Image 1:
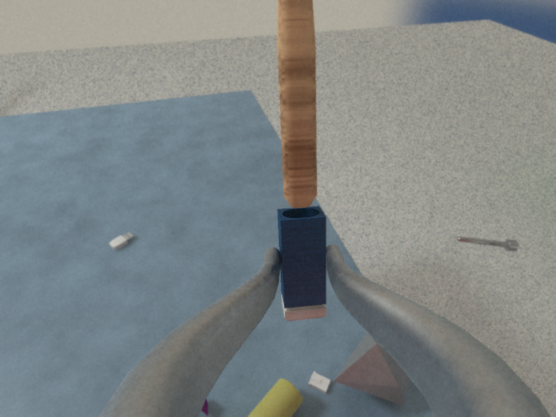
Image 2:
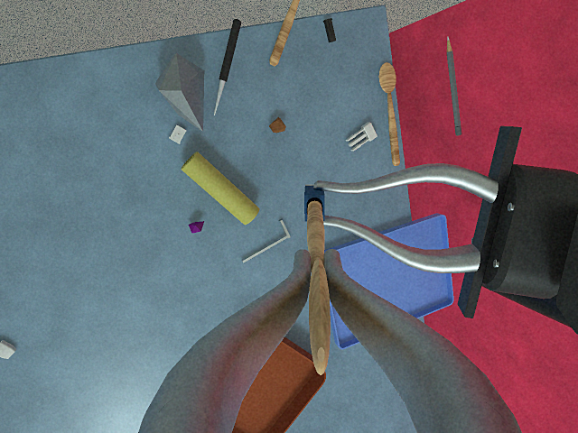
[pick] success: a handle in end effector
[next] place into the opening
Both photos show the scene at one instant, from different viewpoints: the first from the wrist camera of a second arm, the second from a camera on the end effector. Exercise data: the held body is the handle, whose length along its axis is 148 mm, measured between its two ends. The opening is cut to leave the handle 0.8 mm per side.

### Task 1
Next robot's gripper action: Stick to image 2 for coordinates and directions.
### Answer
It's lined up and straight, so push it straight in.
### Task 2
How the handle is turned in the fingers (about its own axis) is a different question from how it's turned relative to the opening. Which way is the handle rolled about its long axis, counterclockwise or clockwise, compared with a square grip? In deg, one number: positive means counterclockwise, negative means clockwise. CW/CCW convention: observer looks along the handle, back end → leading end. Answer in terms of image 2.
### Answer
0
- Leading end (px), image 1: (300, 205)
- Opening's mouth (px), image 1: (300, 212)
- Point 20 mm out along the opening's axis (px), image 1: (299, 159)
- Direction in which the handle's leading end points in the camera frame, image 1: [0.04, 0.94, 0.34]
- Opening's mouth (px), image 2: (314, 208)
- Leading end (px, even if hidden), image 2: (314, 209)
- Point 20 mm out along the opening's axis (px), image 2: (314, 216)
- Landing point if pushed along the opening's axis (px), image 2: (314, 208)
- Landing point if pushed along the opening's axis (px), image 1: (300, 212)
